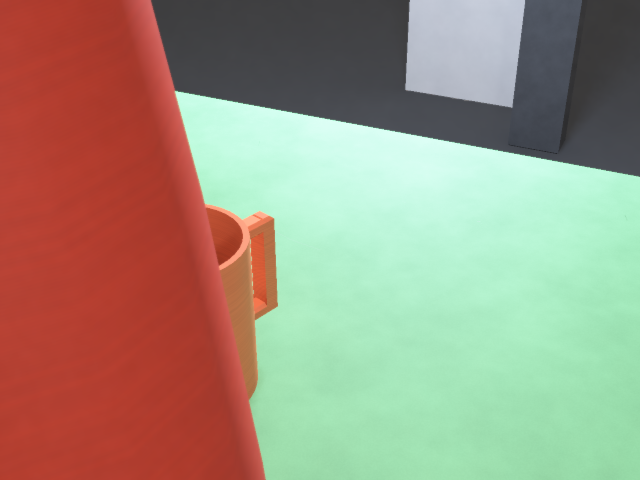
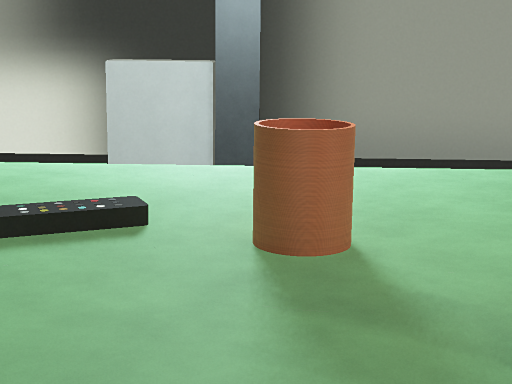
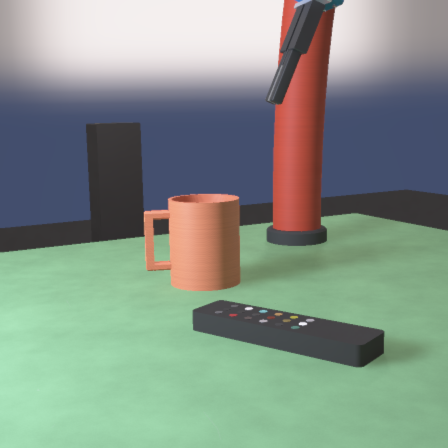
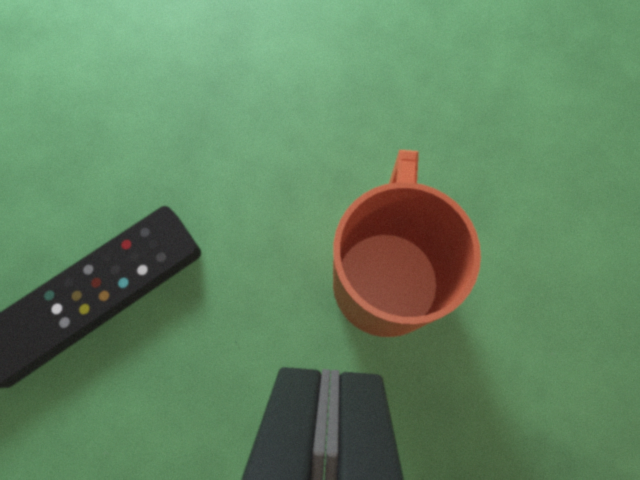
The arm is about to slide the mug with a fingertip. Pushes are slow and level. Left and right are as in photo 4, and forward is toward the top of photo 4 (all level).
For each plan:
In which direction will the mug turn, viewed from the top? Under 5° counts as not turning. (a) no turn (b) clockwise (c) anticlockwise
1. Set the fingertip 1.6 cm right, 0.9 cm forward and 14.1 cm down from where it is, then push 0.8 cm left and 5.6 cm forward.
b
